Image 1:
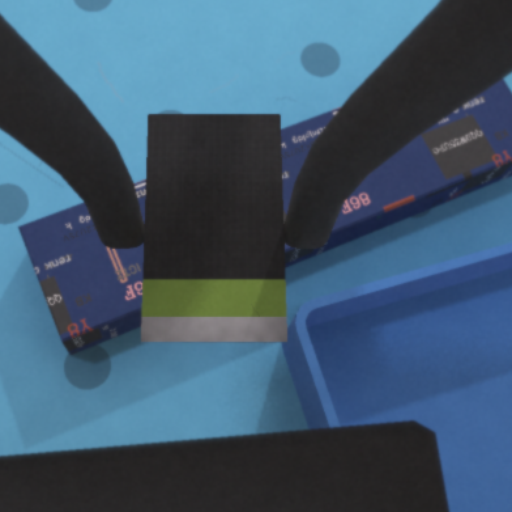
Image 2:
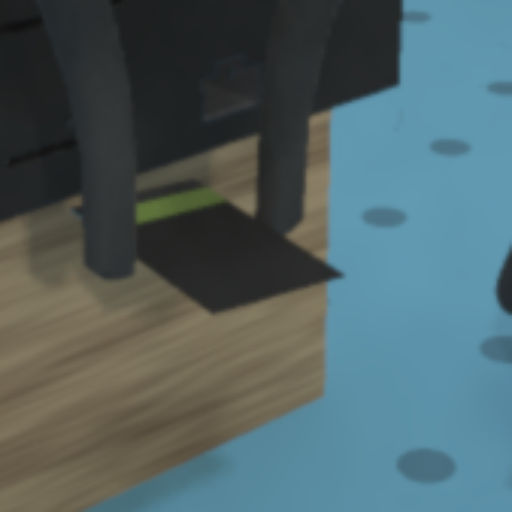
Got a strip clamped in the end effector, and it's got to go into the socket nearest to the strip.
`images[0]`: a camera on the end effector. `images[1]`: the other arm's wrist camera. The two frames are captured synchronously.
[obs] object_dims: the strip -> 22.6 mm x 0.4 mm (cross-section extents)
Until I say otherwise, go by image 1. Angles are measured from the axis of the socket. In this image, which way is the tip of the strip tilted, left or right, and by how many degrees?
Left, 5 degrees
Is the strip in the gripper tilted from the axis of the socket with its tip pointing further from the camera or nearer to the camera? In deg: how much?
0 degrees
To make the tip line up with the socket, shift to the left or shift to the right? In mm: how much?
Right, 0.1 mm
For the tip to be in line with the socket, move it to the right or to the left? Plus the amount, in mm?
Right, 0.1 mm
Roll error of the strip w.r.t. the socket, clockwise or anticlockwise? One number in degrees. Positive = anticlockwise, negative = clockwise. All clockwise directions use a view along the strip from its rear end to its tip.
-3
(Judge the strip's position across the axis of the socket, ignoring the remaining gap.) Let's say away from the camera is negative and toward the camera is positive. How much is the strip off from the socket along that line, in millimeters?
-2.6 mm
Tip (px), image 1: (214, 342)
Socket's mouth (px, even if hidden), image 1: (225, 457)
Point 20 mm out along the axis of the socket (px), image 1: (212, 321)
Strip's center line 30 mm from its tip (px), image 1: (214, 165)
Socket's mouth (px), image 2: (70, 144)
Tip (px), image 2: (133, 193)
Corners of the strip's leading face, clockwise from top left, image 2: (72, 206), (190, 179), (190, 181), (72, 209)
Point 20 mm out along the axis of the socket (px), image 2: (142, 184)
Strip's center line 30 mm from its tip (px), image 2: (241, 267)
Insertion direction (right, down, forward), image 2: [-0.63, -0.40, 0.66]
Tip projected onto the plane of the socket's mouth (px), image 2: (70, 159)
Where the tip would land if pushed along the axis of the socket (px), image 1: (224, 458)
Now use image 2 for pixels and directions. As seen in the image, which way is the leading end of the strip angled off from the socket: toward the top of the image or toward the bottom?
top
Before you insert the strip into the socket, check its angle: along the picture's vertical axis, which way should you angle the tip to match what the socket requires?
Down
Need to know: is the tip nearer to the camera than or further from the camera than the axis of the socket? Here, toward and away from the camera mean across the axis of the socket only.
Further
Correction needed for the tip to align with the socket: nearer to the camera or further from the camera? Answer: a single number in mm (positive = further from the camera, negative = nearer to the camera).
-1.6
